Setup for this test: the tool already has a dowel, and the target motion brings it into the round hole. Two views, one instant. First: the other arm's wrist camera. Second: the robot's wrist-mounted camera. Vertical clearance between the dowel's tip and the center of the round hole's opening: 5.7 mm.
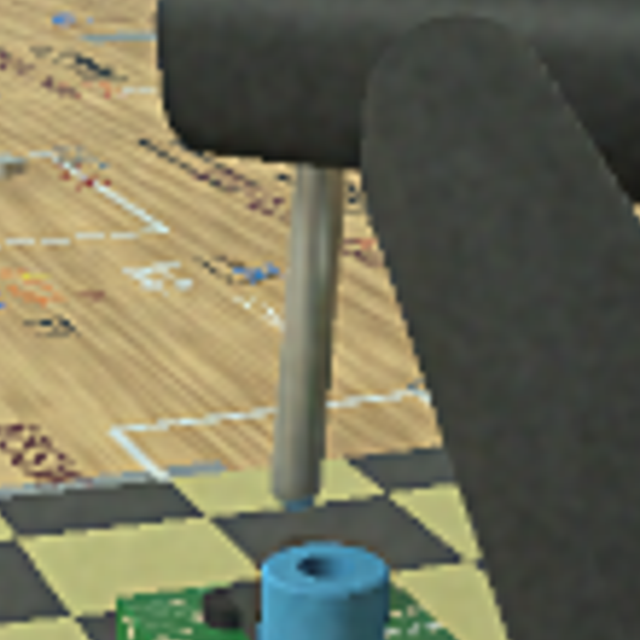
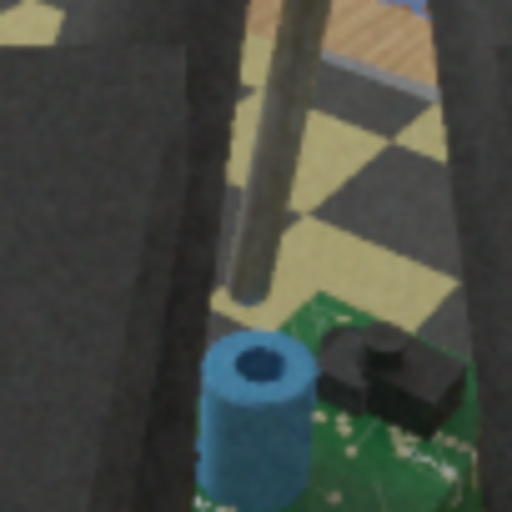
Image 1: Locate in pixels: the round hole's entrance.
(326, 566)
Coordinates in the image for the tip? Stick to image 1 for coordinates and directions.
(293, 507)
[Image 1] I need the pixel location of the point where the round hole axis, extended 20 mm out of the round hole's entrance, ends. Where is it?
(331, 349)
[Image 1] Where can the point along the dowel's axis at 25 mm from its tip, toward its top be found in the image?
(316, 223)
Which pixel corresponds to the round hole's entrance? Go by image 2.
(261, 364)
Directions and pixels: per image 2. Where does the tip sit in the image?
(244, 302)
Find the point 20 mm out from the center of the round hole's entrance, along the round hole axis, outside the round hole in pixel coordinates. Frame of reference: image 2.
(274, 192)
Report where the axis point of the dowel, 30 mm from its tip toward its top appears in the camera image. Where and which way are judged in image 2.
(300, 35)
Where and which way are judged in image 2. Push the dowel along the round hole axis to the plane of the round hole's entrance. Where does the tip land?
(241, 348)
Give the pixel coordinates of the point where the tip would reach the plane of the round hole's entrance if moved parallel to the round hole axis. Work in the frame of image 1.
(292, 567)
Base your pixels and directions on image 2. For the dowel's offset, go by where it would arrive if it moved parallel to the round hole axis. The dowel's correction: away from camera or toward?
Toward the camera.
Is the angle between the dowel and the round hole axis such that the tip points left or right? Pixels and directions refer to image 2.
left
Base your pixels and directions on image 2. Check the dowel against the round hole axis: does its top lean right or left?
right
